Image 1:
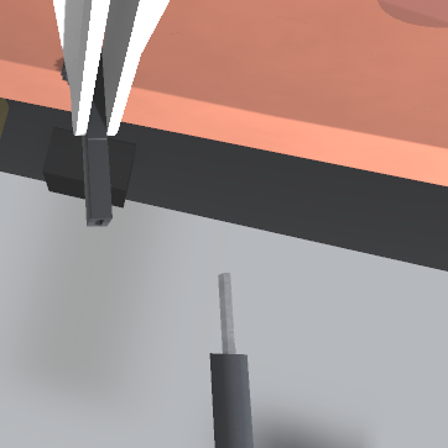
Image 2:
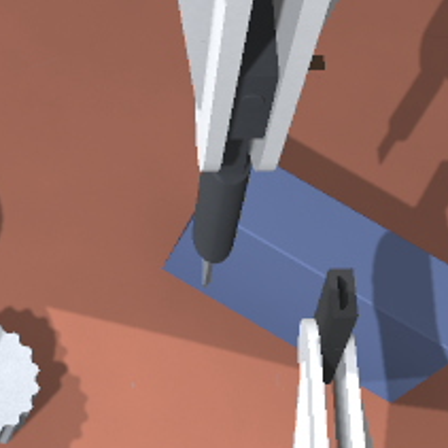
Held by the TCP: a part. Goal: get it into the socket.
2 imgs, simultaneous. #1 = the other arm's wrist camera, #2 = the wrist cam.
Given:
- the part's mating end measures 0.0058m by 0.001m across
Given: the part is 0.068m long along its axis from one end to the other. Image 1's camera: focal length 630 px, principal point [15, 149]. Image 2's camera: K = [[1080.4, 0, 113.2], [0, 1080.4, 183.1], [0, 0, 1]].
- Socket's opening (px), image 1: [99, 222]
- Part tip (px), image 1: [223, 274]
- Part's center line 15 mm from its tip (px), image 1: [228, 355]
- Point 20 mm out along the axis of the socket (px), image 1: [105, 326]
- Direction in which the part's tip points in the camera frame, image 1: [0.04, -0.95, 0.30]
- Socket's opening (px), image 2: [343, 292]
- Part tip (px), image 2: [205, 272]
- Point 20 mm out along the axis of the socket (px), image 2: [360, 243]
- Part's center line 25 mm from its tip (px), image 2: [219, 203]
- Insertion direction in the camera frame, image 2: [0.05, 0.46, 0.88]
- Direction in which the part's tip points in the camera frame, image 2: [0.00, 0.46, 0.89]
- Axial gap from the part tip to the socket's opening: 10.7 mm
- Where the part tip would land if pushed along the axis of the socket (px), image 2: [204, 297]
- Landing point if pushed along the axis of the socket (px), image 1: [217, 220]
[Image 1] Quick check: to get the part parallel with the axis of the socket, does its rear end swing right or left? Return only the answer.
Right
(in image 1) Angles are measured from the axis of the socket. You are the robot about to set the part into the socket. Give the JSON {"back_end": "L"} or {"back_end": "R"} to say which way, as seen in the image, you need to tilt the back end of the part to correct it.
{"back_end": "R"}
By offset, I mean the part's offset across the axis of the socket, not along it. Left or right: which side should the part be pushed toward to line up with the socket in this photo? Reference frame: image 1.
left
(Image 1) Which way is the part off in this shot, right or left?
It's off to the right.
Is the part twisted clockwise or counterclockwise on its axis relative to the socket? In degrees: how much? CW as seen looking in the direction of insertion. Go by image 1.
0°
